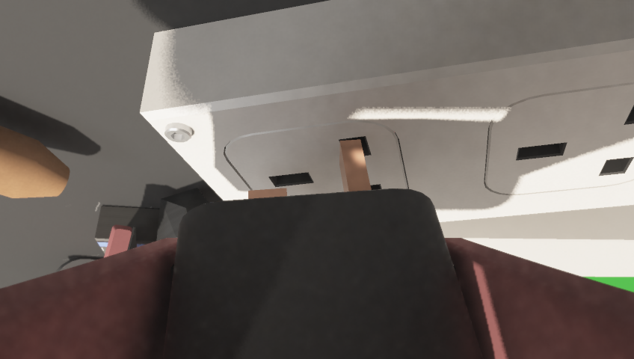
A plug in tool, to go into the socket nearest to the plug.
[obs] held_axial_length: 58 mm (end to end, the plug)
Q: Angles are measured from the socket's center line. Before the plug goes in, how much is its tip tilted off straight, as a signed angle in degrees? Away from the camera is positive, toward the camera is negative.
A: +17°

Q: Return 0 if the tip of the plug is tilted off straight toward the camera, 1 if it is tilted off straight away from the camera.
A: 1

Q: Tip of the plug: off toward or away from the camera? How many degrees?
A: Away, 17°

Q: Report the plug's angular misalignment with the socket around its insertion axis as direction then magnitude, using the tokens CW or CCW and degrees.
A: CW 14

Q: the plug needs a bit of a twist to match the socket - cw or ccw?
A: ccw

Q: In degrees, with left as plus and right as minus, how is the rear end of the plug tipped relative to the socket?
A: -5°

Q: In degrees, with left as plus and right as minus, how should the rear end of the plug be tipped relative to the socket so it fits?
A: +5°

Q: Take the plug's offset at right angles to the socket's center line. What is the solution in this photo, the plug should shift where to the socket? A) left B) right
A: B

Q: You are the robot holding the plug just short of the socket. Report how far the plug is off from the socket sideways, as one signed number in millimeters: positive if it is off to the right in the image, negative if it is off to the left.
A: -4.3 mm

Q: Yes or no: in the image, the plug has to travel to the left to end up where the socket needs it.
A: No

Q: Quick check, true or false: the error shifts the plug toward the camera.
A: True
